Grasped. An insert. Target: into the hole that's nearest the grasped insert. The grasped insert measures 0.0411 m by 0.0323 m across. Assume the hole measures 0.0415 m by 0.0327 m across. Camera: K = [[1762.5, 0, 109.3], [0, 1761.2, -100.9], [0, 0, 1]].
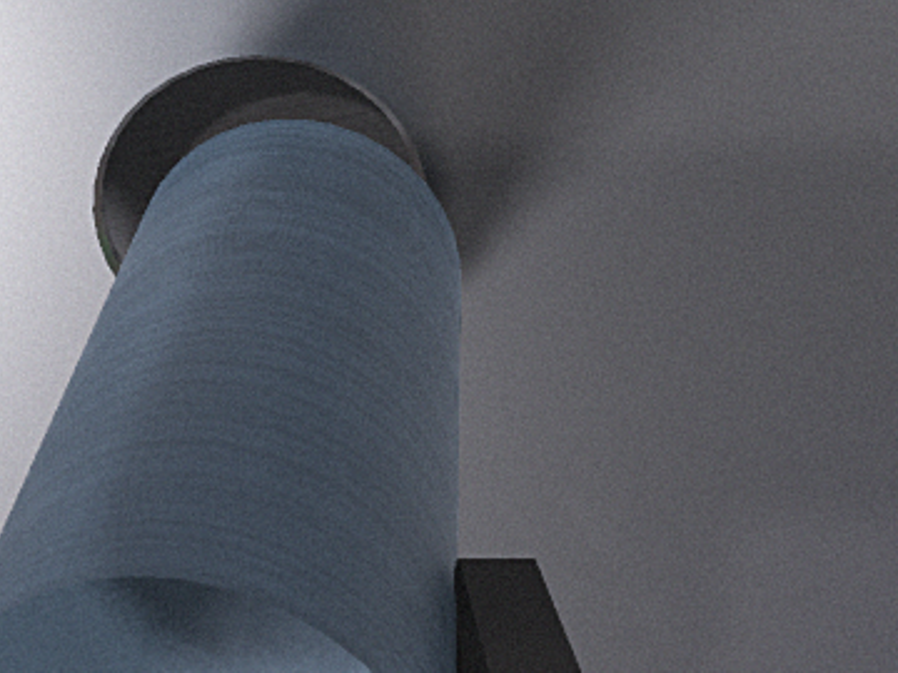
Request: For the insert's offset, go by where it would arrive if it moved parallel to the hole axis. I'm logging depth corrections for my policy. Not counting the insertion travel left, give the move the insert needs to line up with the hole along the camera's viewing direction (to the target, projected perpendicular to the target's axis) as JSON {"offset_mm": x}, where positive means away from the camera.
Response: {"offset_mm": -5.3}
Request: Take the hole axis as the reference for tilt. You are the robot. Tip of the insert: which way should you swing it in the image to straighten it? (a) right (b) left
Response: b
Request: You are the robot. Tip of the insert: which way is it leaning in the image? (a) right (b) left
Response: a
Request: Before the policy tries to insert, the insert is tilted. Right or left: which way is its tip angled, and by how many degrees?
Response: Right, 8 degrees
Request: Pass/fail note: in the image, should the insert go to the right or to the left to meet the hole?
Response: To the left
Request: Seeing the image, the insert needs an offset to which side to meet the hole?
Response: The left
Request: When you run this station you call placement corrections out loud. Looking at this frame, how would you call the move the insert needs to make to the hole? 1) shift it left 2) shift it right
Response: 1
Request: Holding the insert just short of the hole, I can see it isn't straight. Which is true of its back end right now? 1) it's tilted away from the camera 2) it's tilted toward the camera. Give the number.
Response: 2
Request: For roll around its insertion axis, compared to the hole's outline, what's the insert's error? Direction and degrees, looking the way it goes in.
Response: Clockwise 3°
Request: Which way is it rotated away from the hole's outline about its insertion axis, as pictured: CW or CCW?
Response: CW
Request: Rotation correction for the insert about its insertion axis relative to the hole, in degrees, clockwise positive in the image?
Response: -3
